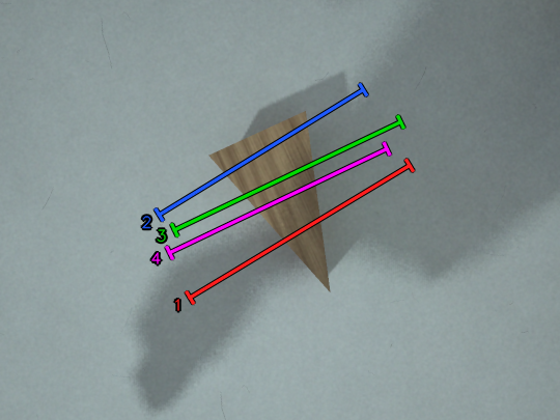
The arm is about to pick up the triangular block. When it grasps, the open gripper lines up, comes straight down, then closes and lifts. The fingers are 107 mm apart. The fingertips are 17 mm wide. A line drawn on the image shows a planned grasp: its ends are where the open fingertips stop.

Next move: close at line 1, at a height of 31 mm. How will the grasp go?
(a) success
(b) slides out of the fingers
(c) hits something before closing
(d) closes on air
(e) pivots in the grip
a
